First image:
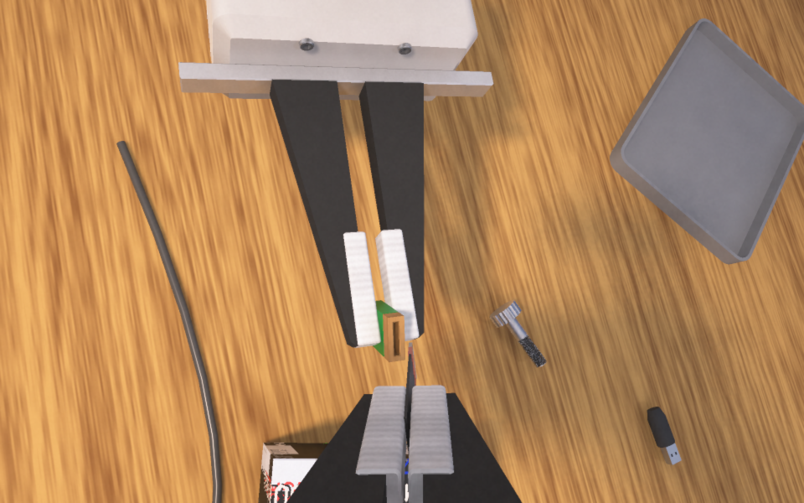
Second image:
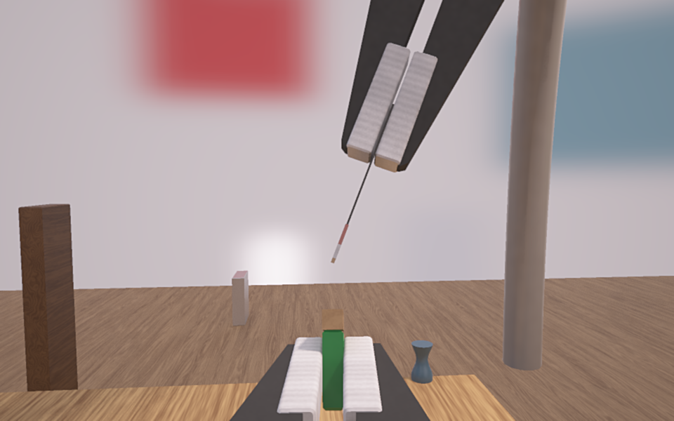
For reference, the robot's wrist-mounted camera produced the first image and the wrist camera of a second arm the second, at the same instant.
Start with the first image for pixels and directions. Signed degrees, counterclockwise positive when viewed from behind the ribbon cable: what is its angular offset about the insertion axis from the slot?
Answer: +5.5
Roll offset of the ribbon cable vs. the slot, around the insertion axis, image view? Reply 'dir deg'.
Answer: ccw 5.5
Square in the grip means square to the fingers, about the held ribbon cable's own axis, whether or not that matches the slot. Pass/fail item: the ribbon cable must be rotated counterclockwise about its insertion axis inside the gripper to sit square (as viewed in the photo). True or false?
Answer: False
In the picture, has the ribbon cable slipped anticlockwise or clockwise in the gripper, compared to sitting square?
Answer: anticlockwise
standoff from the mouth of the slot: 14 mm
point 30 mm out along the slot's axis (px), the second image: (332, 203)
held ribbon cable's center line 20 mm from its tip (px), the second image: (357, 196)
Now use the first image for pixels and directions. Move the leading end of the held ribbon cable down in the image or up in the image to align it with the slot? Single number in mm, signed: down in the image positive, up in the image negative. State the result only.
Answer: -2
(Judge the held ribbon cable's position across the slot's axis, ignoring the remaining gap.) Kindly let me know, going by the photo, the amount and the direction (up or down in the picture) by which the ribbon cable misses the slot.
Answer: Down, 2 mm
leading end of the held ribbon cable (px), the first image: (412, 359)
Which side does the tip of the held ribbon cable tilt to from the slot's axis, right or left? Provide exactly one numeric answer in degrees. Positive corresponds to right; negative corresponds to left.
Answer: +21.5
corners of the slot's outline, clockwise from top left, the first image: (393, 322), (399, 321), (400, 355), (394, 356)
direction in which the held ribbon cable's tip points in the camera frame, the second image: [-0.35, 0.90, -0.25]
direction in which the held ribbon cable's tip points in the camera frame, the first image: [0.04, -0.15, 0.99]
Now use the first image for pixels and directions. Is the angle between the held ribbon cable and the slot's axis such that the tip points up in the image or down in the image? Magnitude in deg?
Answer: 0.7° up
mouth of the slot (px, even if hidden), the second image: (333, 311)
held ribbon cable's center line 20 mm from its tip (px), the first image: (411, 385)
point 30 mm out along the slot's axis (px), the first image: (434, 370)
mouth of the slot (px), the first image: (396, 339)
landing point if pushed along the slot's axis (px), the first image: (396, 345)
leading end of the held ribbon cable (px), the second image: (333, 260)
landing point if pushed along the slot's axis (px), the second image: (333, 311)
